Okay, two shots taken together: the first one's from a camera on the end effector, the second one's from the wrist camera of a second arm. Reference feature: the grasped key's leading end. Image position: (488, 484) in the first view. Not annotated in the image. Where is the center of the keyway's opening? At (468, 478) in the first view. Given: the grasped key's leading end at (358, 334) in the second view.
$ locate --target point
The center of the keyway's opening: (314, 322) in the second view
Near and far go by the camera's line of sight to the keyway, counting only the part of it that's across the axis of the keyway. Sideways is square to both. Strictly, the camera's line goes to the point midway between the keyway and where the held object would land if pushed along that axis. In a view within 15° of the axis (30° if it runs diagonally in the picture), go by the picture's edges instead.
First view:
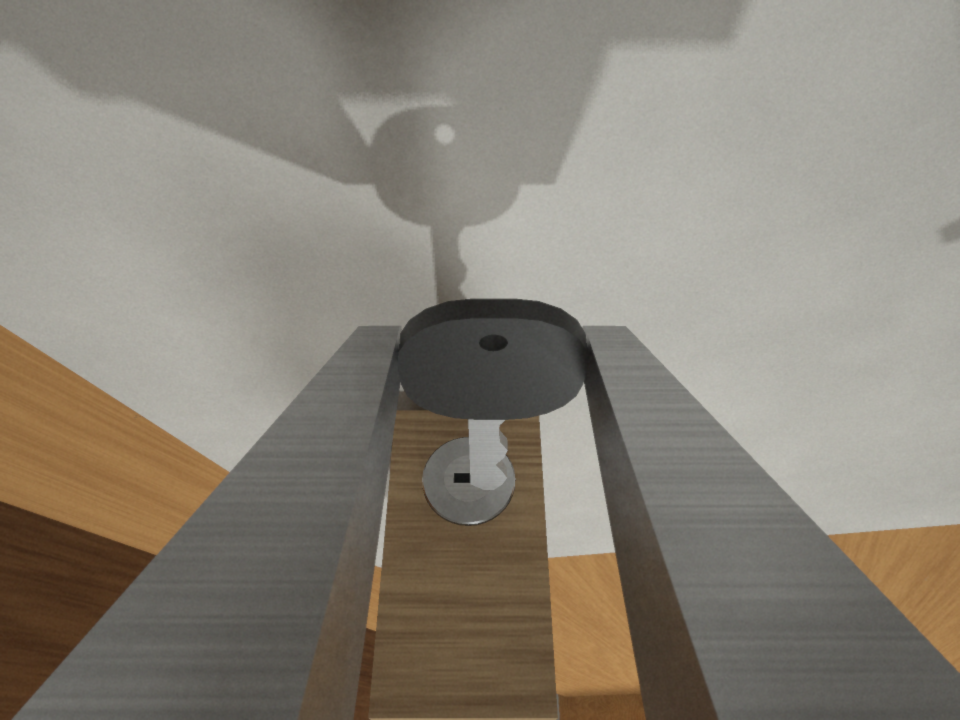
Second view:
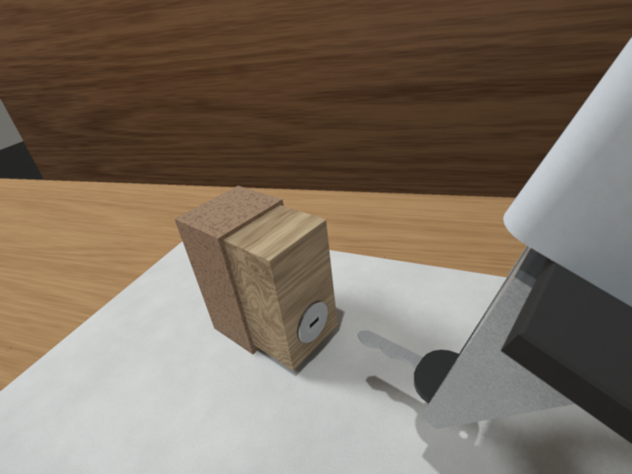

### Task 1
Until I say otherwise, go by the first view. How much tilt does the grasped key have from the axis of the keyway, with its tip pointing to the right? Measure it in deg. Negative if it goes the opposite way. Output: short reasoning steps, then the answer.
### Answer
Tip at (488, 484)
50 mm back along its center line: (492, 351)
If it were straight, that would be at (492, 351)
The difference has a component of 0.0 px to the left
At about 6.83 px/mm, that's 0.0 / 6.83 = 0.0 mm
Its back end leans asin(0.0 / 50) = 0° that way
Final answer: 0
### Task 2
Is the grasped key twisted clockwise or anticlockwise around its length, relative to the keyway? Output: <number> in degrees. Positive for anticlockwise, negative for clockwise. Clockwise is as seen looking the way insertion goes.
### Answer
0
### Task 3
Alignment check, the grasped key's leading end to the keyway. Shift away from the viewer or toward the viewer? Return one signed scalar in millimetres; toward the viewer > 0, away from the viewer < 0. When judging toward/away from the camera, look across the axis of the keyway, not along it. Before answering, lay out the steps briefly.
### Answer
The first view: tip at (488, 484), keyway at (468, 478)
The second view: tip at (358, 334), keyway at (314, 322)
Let g be the gap along the axis, d the offset away from the first view's camera, and s the offset to the right in the first view
s ≈ 4.8 mm
In the first view it looks -1.5 mm out along the axis: 0.39 g + 0.92 d - 0.03 s = -1.5
In the second view it looks 22.3 mm out along the axis: 0.86 g + 0.42 d - 0.28 s = 22.3
Solving: g = 35.6 mm, d = -16.6 mm
Final answer: -16.6
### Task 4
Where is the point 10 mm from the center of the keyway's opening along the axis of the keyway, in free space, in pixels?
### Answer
(468, 462)
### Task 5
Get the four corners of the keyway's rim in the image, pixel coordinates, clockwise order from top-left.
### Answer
(453, 472), (483, 472), (483, 483), (453, 483)
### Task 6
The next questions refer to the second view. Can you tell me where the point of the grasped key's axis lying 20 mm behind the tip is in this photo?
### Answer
(394, 352)
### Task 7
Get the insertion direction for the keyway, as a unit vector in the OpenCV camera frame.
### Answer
[-0.77, -0.27, 0.58]
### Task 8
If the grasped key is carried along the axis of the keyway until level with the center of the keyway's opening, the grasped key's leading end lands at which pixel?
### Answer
(305, 306)
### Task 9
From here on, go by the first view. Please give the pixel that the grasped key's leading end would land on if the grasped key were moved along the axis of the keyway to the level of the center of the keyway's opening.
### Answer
(487, 537)
